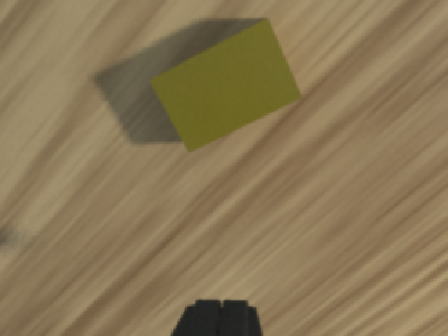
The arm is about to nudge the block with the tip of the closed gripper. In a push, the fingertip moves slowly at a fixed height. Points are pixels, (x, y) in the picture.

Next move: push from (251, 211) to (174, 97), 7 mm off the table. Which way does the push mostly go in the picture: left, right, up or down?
up

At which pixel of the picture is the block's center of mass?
(227, 85)

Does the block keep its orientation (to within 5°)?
No.
